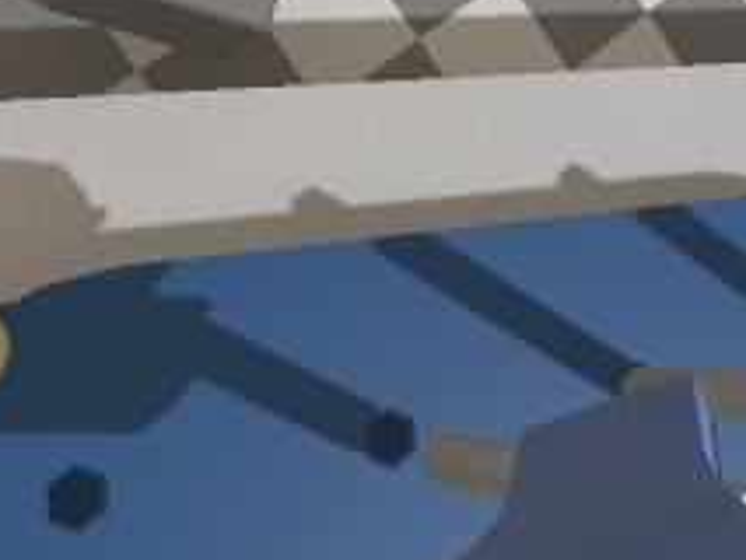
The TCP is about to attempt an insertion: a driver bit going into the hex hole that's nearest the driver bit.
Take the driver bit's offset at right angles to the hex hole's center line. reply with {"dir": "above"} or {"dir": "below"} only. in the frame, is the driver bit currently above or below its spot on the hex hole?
{"dir": "below"}

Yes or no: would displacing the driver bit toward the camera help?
Yes
